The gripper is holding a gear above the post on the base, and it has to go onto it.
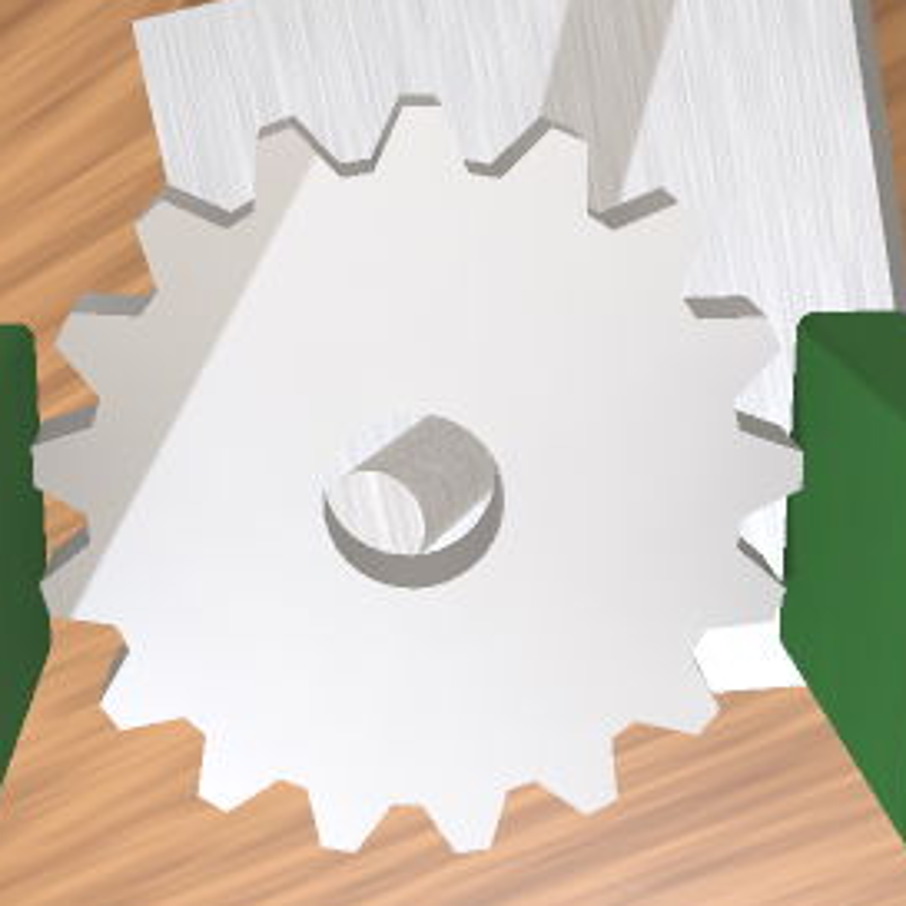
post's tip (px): (371, 524)
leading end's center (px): (409, 472)
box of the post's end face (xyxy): [319, 470, 424, 578]
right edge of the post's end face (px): (424, 530)
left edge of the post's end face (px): (319, 518)
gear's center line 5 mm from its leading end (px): (411, 489)
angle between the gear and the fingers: 0 degrees
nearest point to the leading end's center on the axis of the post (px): (182, 677)
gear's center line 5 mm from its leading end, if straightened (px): (387, 489)
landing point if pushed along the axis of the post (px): (565, 350)

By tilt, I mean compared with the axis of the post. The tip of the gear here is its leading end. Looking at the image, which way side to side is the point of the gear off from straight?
Left

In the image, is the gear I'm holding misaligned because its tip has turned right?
No

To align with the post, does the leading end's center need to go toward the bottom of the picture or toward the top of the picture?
down

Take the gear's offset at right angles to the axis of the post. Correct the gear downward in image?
Yes
